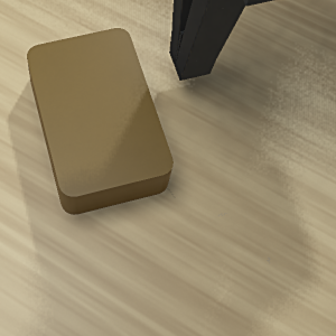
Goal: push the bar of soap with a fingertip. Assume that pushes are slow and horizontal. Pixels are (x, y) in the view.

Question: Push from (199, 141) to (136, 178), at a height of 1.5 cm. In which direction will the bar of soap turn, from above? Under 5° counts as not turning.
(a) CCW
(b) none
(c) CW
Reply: c
